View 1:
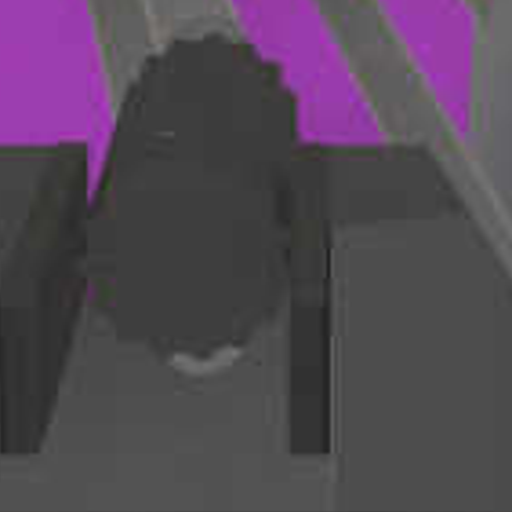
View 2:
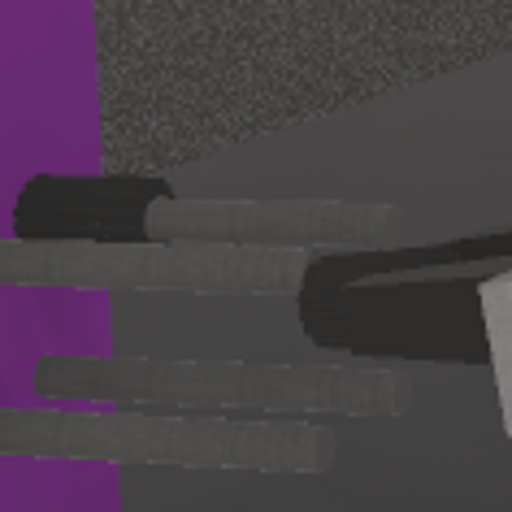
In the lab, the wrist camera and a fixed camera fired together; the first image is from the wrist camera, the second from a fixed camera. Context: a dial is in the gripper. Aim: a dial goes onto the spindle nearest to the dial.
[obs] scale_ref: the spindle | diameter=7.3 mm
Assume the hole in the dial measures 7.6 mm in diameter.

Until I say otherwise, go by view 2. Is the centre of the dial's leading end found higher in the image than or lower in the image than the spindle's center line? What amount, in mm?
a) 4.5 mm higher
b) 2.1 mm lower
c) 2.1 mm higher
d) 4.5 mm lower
d

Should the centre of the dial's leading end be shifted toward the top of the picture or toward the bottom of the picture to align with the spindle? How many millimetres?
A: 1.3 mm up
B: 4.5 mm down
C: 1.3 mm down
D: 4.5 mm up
D

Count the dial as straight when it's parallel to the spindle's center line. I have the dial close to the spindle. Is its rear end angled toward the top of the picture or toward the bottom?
Top

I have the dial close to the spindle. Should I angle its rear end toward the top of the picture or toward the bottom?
Bottom

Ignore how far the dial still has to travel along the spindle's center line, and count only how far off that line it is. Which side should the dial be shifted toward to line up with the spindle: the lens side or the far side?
the lens side

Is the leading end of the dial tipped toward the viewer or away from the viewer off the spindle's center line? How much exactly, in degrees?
16 degrees away

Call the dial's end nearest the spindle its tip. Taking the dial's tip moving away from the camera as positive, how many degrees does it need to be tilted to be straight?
-16°
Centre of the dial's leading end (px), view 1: (210, 118)
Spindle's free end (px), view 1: (205, 54)
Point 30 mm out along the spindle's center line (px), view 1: (286, 284)
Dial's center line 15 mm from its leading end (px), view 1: (196, 201)
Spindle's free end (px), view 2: (315, 272)
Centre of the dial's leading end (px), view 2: (329, 302)
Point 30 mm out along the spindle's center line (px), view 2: (487, 278)
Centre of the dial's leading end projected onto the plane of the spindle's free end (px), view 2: (316, 301)
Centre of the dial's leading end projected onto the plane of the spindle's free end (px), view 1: (205, 104)
